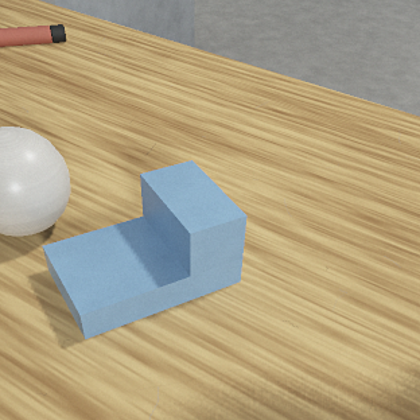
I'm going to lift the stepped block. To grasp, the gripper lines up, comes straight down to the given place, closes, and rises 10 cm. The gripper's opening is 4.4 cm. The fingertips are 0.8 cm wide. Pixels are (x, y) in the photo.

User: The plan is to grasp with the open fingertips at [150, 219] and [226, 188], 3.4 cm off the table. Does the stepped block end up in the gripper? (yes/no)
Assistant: yes
